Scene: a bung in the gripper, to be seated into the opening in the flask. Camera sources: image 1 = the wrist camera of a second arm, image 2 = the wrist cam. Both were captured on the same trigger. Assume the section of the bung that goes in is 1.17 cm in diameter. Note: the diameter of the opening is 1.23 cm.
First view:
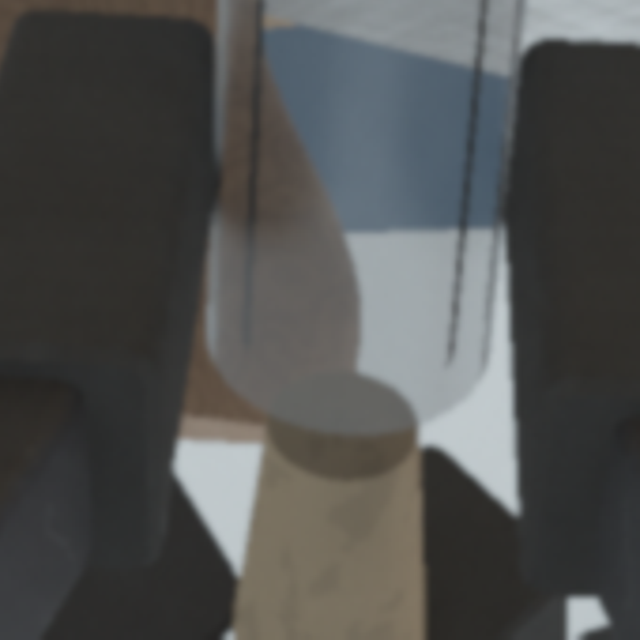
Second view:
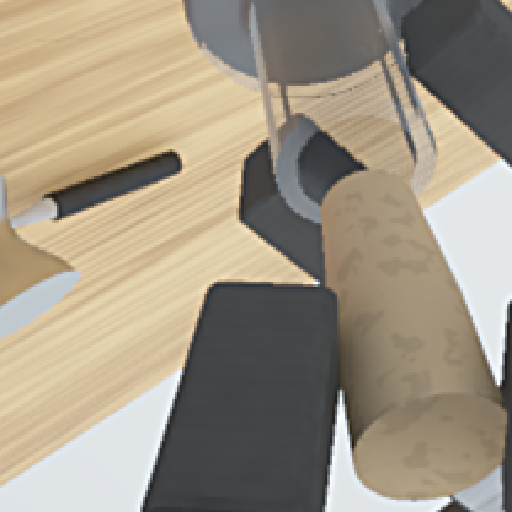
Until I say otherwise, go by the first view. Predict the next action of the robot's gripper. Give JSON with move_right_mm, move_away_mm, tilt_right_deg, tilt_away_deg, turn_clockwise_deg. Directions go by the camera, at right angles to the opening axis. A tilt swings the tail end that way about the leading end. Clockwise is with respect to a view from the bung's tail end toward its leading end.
{"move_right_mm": 0.0, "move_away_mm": 0.0, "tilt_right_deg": 0, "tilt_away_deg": 0, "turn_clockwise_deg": 0}
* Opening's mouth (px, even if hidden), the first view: (349,332)
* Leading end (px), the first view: (342,423)
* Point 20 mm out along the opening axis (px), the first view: (330,599)
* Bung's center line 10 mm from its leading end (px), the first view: (333,555)
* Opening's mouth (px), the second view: (357,165)
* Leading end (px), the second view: (368,207)
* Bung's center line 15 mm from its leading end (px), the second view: (399,320)
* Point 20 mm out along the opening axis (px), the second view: (395,307)
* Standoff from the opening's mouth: 7 mm
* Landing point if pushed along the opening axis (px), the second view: (357,165)
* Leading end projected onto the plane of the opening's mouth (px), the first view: (349,332)
